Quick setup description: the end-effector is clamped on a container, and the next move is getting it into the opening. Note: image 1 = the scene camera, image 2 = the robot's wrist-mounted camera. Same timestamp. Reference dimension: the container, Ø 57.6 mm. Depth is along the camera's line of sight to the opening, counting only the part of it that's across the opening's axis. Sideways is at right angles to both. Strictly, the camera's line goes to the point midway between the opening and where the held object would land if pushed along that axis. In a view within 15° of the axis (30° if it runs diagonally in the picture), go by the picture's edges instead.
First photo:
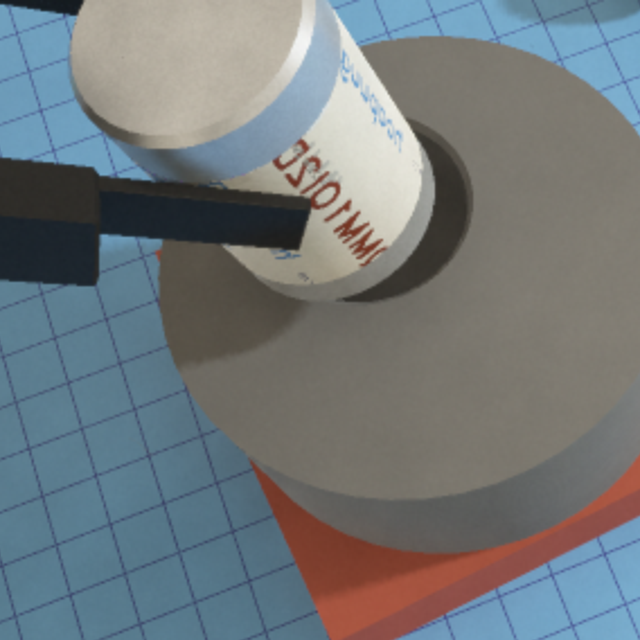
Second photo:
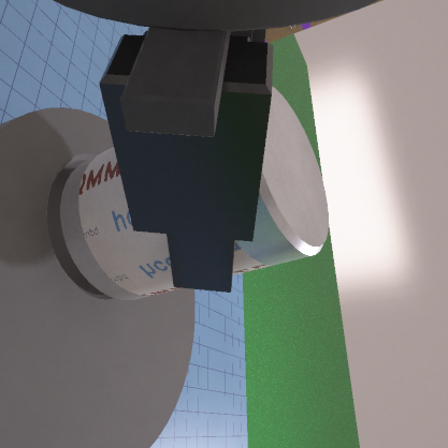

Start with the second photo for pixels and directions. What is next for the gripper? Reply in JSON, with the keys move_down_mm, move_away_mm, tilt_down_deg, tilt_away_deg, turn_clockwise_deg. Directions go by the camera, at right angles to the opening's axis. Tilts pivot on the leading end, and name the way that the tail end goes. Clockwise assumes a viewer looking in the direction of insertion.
{"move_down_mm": -2.5, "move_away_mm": 8.9, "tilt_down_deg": 6, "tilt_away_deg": 6, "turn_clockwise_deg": 0}
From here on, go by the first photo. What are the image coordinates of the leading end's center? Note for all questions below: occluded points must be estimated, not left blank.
x=336, y=208
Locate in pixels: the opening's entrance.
x=364, y=206
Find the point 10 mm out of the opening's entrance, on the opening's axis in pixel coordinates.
x=354, y=187
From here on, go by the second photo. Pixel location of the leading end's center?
x=117, y=227
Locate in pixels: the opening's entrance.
x=103, y=224
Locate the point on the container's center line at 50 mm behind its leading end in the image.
x=223, y=188
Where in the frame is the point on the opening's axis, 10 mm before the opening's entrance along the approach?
x=122, y=220
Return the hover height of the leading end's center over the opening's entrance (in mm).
13.4 mm
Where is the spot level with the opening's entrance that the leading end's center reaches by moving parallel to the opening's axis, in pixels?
x=91, y=233
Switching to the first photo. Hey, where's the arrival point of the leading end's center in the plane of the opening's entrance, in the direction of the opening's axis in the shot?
x=350, y=233
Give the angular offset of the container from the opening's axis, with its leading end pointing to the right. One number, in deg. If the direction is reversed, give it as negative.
8
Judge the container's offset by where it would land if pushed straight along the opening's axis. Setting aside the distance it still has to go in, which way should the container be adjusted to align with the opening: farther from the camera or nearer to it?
Farther
